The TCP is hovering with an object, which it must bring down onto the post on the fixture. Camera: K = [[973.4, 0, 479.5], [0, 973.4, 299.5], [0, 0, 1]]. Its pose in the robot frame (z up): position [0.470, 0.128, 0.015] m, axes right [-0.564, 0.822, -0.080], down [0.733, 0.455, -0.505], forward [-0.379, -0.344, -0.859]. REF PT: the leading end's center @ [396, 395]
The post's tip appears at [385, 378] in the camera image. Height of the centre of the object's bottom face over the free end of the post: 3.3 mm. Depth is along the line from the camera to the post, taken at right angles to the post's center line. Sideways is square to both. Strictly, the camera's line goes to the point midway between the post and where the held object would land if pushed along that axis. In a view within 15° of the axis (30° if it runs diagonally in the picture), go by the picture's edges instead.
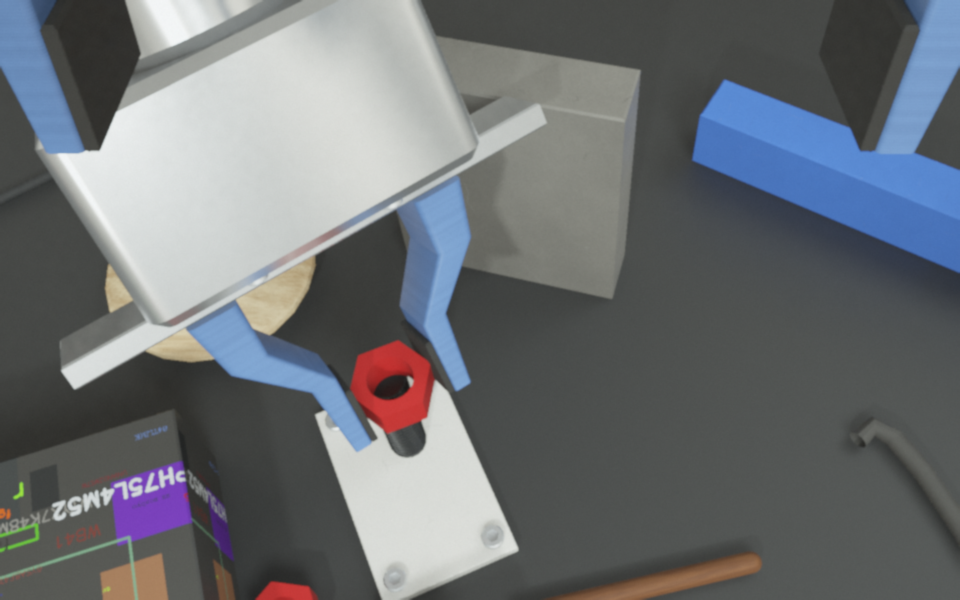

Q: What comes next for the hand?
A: Move the object 1.2 mm to the left and 7.5 mm away from the viewer. Then slide it straight on.
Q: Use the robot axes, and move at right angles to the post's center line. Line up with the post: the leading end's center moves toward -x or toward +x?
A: -x
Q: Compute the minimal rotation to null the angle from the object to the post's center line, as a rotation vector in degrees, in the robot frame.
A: [0, 0, 0]
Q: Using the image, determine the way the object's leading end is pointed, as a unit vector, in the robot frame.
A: [0.00, 0.00, -1.00]
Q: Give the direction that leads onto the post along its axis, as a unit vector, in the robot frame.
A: [0.00, 0.00, -1.00]
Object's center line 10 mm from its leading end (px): [390, 378]
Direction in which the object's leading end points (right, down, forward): [0.08, 0.51, 0.86]
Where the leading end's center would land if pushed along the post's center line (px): [398, 400]
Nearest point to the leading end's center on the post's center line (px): [383, 373]
